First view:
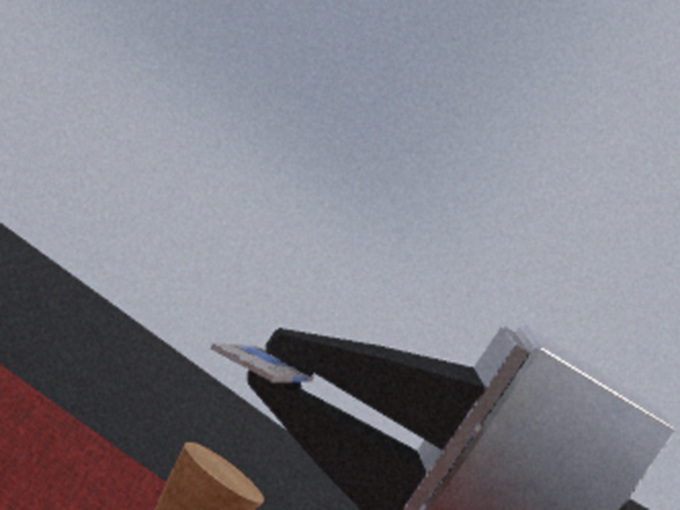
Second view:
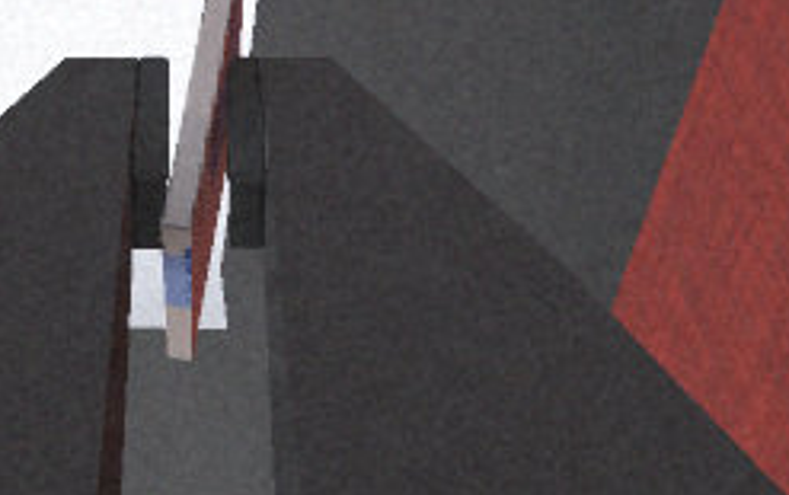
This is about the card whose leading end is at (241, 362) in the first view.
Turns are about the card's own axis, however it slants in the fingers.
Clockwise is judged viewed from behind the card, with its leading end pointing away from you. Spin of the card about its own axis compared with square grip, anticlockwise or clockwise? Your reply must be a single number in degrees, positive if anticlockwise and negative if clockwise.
-10
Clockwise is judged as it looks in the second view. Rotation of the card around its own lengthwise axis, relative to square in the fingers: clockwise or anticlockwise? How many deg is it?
10° clockwise
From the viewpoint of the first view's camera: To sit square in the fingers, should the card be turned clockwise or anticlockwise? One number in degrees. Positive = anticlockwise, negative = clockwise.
-10
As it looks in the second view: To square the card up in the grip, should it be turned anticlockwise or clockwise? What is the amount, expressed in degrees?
10° anticlockwise
